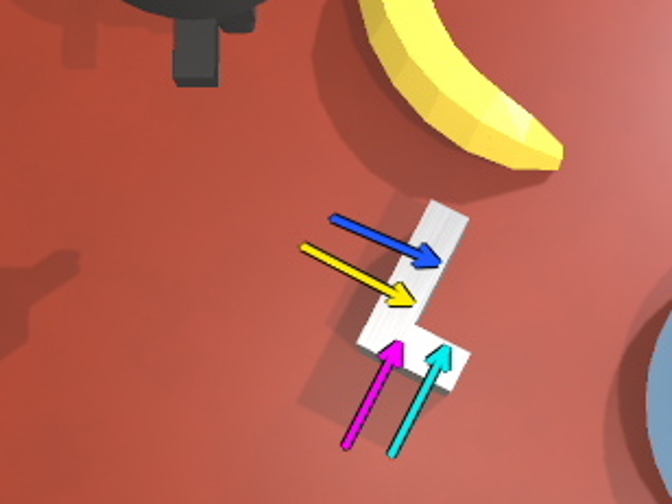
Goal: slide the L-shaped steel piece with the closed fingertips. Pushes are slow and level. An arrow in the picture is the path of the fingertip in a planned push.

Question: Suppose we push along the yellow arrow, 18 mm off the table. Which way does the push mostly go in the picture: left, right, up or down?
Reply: right

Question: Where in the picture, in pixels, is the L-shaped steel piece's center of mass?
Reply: [416, 308]

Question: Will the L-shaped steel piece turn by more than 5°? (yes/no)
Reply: no
